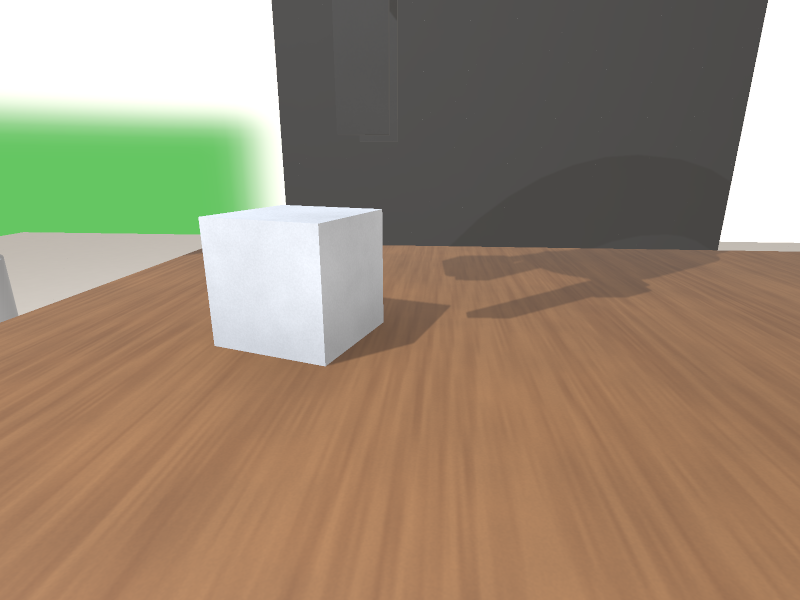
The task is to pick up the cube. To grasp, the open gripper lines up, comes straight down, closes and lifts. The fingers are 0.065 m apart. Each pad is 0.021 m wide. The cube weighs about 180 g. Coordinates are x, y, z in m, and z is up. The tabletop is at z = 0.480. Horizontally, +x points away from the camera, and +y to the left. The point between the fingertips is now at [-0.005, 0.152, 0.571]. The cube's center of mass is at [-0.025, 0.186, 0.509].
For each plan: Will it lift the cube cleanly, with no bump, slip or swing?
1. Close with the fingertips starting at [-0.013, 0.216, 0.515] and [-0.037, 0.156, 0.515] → Yes
